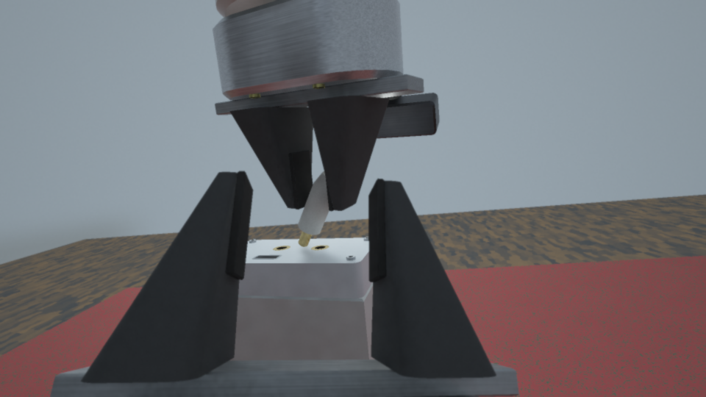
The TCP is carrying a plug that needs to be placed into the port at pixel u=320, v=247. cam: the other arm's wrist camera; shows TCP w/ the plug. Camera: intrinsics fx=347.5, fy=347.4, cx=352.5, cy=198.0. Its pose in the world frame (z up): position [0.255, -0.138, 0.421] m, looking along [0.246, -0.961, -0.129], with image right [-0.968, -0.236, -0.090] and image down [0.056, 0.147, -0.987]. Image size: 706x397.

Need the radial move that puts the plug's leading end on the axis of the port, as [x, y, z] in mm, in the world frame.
[-9.3, -1.3, 0.0]
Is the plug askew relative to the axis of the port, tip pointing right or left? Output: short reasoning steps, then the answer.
Tip at [302, 244]
30 mm back along its center line: [321, 197]
If it were straight, that would be at [296, 189]
The difference has a component of 24.1 px right
At about 1.97 px/mm, that's 24.1 / 1.97 = 12.2 mm
Its tail end leans asin(12.2 / 30) = 24° that way, so its tip points left
Answer: left
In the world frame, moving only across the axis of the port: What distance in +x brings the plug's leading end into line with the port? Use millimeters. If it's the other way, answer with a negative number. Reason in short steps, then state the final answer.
Move right ≈ 9.1 mm, along [-0.93, -0.38, 0.00]
Move away from the camera ≈ -2.3 mm, along [0.38, -0.93, 0.00]
x: 9.1 × -0.93 + -2.3 × 0.38 = -9.3 mm
Answer: -9.3
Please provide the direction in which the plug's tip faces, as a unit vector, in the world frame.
[0.50, -0.15, -0.85]
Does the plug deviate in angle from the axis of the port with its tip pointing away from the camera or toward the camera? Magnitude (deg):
away, 21°
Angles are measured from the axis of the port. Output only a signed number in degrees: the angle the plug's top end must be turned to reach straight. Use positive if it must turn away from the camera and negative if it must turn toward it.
21
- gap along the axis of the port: 2.2 mm
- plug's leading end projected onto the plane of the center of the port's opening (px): [303, 248]
